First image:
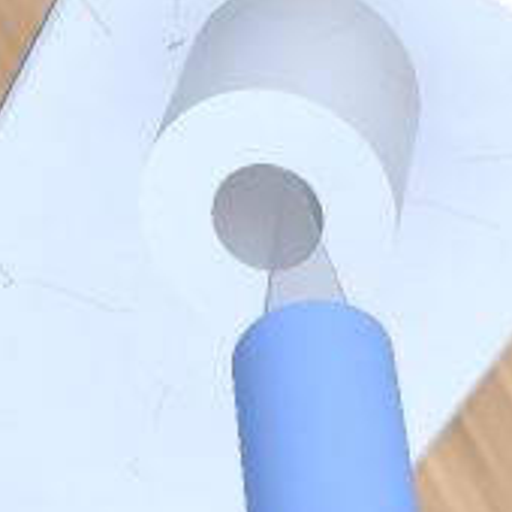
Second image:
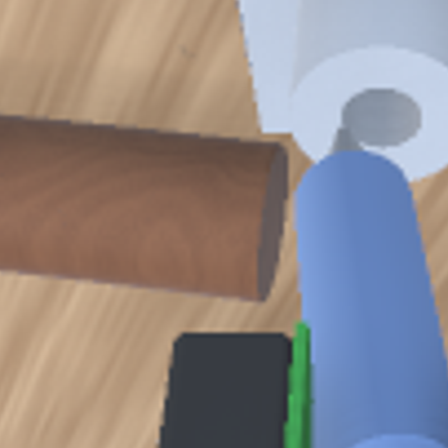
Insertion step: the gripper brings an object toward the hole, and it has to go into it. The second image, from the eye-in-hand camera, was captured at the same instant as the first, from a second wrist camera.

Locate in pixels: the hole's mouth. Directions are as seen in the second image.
[381, 118]

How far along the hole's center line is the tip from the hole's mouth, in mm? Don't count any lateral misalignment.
2 mm

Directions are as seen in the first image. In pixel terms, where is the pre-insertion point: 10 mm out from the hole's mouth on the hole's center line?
[250, 275]

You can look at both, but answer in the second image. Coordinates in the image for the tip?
[343, 132]

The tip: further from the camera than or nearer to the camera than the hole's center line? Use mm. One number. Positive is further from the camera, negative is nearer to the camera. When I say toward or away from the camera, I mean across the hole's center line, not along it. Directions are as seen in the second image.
1

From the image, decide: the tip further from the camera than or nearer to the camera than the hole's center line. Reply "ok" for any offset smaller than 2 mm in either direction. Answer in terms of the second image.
ok

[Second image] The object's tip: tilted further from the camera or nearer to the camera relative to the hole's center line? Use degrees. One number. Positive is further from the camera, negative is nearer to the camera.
19.2

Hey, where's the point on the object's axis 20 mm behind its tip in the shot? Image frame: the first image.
[313, 368]

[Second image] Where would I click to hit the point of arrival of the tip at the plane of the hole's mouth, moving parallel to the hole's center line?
[344, 119]

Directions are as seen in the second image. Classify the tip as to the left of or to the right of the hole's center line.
Left

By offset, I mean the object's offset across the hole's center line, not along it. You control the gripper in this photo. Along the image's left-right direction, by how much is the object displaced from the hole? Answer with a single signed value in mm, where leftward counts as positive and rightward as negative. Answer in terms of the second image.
+4 mm

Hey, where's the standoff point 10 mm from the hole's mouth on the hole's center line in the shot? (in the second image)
[380, 176]

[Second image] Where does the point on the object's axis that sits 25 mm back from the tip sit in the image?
[356, 227]

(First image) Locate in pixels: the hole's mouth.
[267, 218]

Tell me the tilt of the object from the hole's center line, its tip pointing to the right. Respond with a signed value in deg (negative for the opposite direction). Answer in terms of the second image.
-4.6

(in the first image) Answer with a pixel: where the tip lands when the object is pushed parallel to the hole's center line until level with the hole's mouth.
[294, 176]

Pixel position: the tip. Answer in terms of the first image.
[290, 189]

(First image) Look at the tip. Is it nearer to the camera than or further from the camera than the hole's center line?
Nearer

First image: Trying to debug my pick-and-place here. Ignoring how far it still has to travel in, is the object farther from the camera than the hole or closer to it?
Closer

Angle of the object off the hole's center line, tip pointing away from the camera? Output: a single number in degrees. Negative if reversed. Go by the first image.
-11.8

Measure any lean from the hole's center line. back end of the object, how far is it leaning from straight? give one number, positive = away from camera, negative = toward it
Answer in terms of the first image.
+11.8°

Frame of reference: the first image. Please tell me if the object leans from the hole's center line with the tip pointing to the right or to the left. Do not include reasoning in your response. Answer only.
Left

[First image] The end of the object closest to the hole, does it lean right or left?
It leans left.
